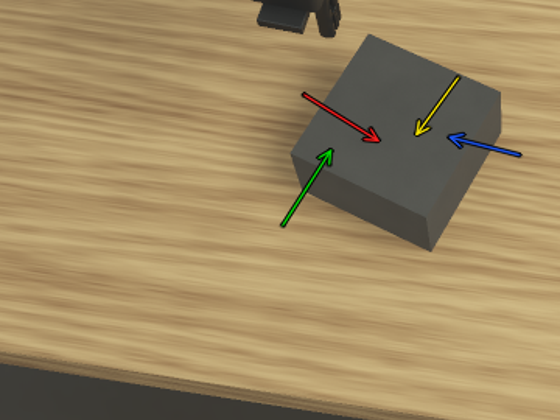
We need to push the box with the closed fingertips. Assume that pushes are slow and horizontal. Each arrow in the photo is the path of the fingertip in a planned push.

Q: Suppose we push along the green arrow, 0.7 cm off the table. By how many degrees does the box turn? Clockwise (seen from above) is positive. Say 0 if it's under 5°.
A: 23
